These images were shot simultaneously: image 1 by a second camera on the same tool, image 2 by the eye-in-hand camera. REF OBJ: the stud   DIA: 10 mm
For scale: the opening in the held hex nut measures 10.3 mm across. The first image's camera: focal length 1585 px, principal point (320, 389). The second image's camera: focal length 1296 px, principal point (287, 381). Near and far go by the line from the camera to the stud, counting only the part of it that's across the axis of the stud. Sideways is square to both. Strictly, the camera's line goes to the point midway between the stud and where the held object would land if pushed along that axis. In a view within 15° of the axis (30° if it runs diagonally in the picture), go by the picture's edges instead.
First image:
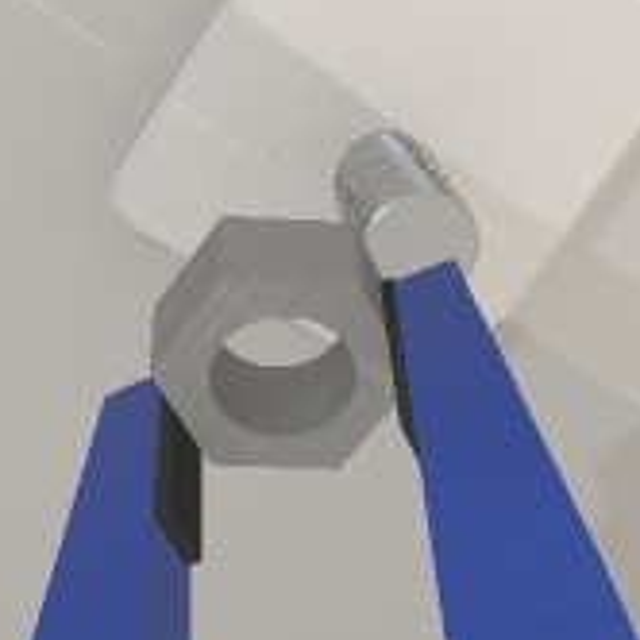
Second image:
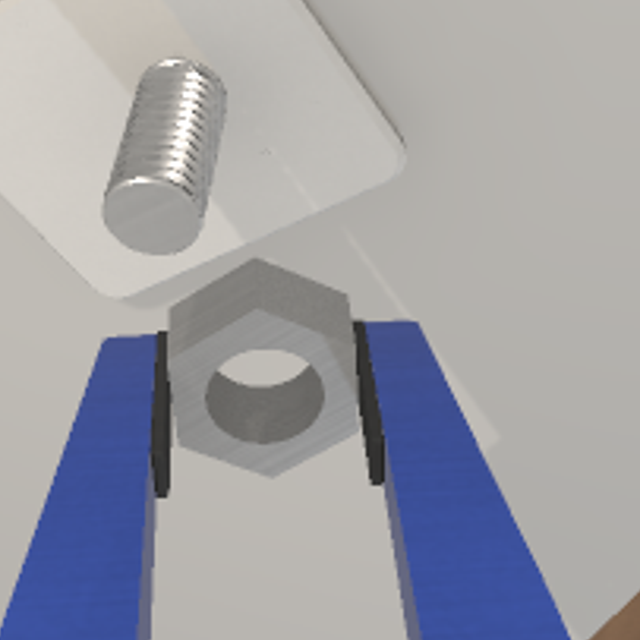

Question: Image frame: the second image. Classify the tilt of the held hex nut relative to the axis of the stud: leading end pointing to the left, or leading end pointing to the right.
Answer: Left
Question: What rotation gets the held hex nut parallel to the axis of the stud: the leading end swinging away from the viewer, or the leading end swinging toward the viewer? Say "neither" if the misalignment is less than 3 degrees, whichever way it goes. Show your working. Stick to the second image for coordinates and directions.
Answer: Leading end at (261, 341)
10 mm back along its center line: (265, 408)
If it were straight, that would be at (249, 424)
The difference has a component of 16.2 px toward the viewer
At about 7.59 px/mm, that's 16.2 / 7.59 = 2.1 mm
Its tail end leans asin(2.1 / 10) = 12° that way, so its leading end points away from the viewer
=> Toward
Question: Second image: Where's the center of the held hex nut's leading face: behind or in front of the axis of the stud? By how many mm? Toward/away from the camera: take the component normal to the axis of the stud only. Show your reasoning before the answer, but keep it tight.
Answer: The second image: leading end at (261, 341), stud at (151, 219)
The first image: leading end at (279, 310), stud at (421, 249)
Let g be the gap along the axis, d the offset away from the second image's camera, and s the offset to the right in the second image
s ≈ 12.4 mm
In the second image it looks 8.1 mm out along the axis: 0.67 g + 0.74 d - 0.05 s = 8.1
In the first image it looks -1.1 mm out along the axis: 0.36 g - 0.89 d - 0.27 s = -1.1
Solving: g = 10.9 mm, d = 1.9 mm
=> 1.9 mm behind
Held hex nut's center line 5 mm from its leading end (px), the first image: (281, 349)
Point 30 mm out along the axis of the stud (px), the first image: (501, 397)
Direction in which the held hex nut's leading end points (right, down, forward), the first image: [-0.05, -0.60, 0.80]
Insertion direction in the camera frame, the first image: [-0.11, -0.39, 0.91]
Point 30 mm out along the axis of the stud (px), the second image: (88, 463)
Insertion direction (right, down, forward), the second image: [0.10, -0.73, 0.67]
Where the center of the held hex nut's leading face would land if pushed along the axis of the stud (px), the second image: (274, 260)
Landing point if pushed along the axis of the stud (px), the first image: (267, 262)
